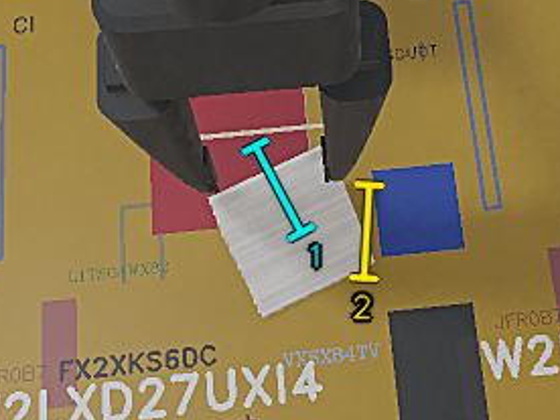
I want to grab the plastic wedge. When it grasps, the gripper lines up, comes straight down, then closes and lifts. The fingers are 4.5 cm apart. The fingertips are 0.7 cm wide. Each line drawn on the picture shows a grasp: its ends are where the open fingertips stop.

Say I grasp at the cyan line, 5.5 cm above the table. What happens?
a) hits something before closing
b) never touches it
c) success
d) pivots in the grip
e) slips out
b
